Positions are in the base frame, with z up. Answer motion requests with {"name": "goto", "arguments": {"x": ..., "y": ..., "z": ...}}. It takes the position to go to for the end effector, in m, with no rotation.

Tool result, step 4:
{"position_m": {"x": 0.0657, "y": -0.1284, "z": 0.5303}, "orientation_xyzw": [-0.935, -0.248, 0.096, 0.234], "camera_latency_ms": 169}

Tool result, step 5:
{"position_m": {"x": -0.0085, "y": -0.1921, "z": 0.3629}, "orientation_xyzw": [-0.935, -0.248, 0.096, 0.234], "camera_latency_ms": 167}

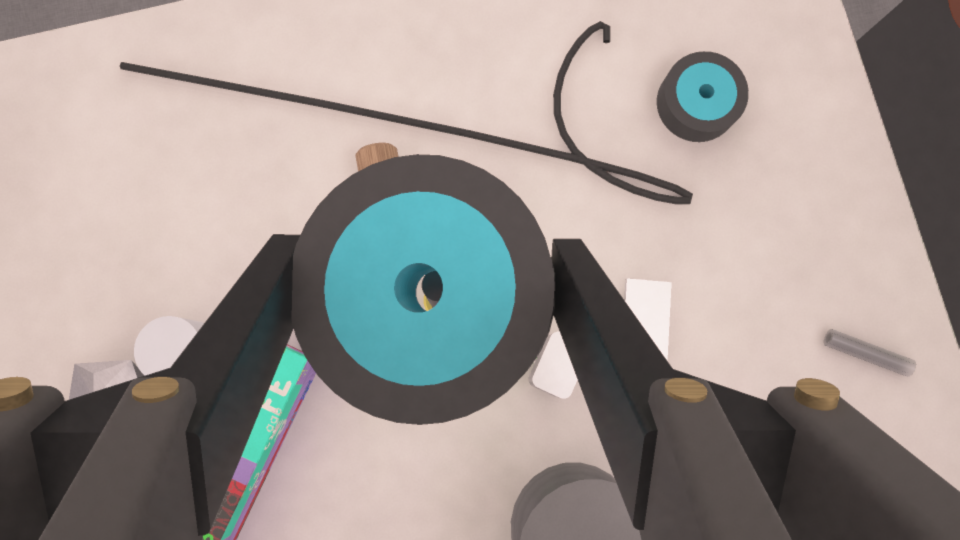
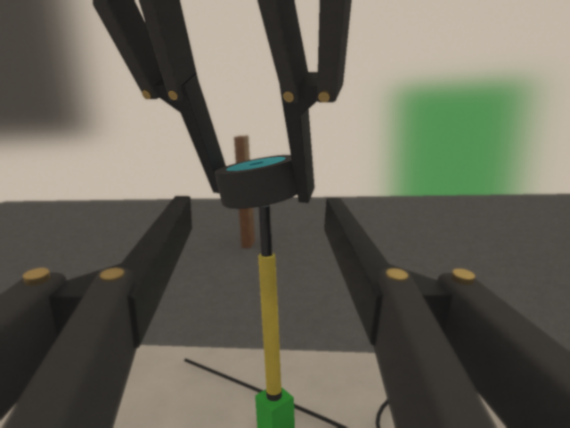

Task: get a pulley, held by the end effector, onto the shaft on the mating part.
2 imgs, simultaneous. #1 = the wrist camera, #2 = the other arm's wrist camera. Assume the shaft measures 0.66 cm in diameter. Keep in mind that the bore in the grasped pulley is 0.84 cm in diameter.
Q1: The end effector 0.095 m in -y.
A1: {"name": "goto", "arguments": {"x": -0.0085, "y": -0.2871, "z": 0.3629}}
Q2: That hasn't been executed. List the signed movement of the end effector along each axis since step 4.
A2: {"x": -0.0742, "y": -0.0637, "z": -0.1674}
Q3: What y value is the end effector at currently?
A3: -0.1921
